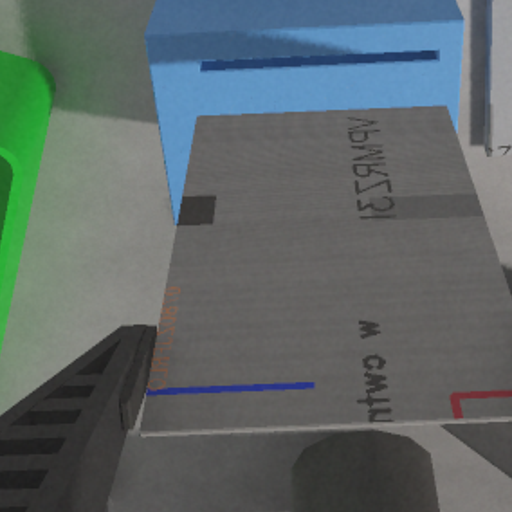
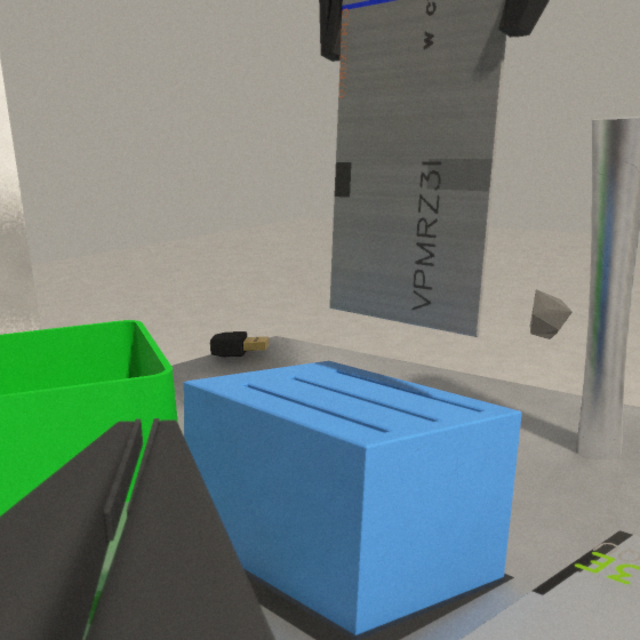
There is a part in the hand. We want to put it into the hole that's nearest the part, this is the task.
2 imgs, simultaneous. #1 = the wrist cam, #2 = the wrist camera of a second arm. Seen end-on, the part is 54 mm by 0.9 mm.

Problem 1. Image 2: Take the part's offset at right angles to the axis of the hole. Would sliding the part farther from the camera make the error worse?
No
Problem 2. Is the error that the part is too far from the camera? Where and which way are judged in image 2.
No
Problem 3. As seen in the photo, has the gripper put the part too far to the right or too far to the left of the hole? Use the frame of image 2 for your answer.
It has put it too far to the left.
